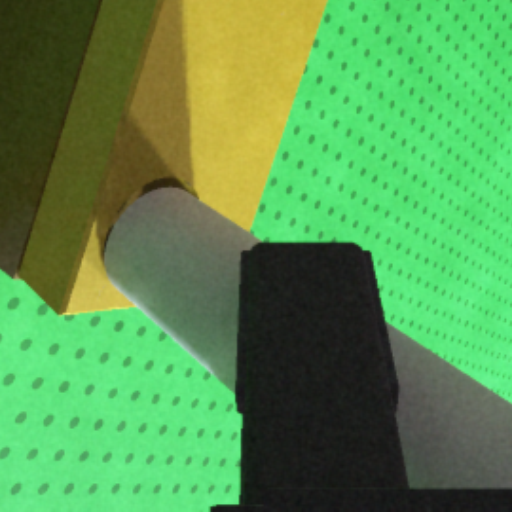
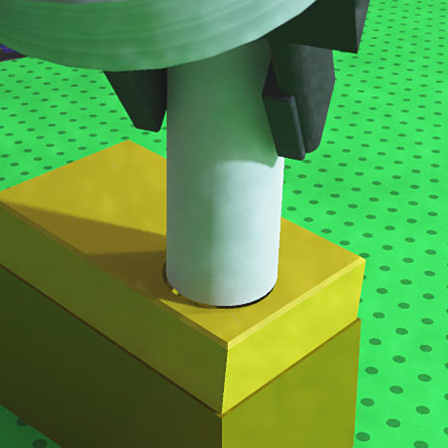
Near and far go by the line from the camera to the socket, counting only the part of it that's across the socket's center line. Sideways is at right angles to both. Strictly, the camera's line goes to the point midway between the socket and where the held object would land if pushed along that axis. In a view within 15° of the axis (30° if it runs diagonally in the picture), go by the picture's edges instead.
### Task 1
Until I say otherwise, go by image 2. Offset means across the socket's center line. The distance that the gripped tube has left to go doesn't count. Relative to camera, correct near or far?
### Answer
Far
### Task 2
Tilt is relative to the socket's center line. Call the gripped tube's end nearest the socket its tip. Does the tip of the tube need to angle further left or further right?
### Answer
Further left
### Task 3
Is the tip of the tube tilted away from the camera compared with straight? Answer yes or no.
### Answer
yes
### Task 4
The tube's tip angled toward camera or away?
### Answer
away
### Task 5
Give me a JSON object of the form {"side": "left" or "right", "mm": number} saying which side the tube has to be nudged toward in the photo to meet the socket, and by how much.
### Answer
{"side": "left", "mm": 0.6}
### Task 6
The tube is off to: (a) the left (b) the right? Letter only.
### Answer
b
